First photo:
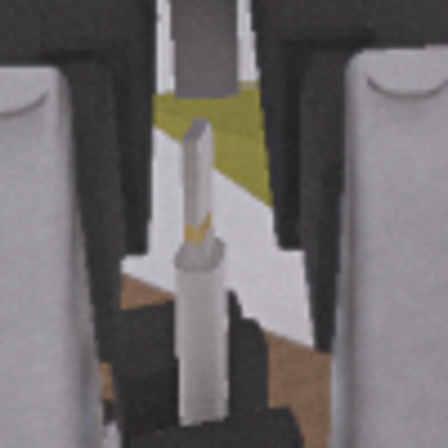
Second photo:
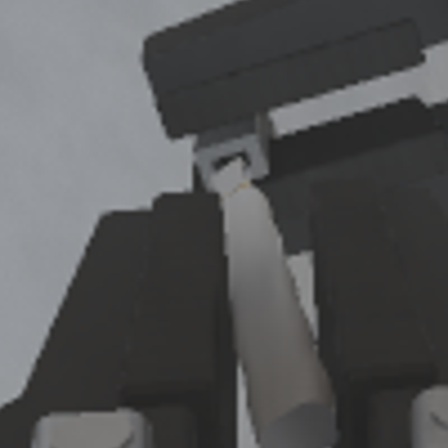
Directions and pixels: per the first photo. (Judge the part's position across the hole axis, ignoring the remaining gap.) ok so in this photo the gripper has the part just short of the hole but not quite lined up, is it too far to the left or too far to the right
too far to the left
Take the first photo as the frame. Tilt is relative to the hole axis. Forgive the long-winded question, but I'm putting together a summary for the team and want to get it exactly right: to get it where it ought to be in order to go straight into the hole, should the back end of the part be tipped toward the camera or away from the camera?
Away
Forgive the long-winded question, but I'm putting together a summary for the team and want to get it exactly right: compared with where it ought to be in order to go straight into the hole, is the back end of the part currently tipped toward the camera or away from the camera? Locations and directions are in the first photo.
Toward
